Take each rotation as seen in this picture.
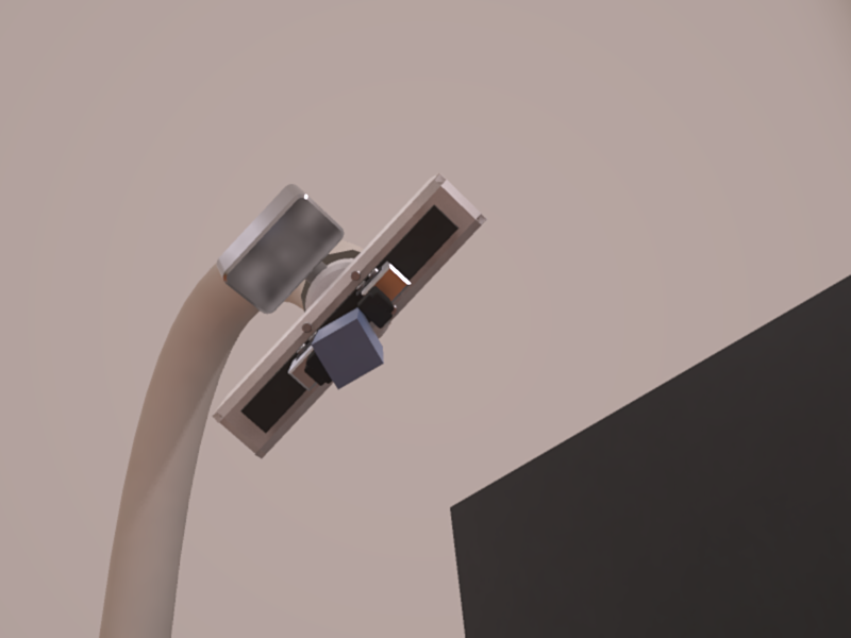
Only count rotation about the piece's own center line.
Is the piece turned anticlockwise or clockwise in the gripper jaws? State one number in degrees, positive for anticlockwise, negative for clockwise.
-17
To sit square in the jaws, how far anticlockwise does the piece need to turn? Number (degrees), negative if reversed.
17
